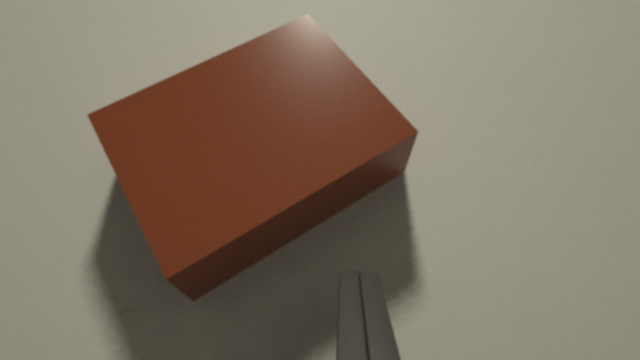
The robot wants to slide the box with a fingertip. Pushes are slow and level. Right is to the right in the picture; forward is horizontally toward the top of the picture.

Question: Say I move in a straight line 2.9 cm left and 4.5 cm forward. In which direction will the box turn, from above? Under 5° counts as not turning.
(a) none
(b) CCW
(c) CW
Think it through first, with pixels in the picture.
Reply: The push goes from (358, 285) to (275, 167).
In the picture, it goes mostly up.
The center of mass is at (255, 145).
The push's line passes through the center of mass.
Pushing up, through the center of mass, slides it with almost no turn.
Answer: a

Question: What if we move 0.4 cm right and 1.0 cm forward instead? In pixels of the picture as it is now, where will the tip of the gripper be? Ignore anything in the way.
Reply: (368, 257)
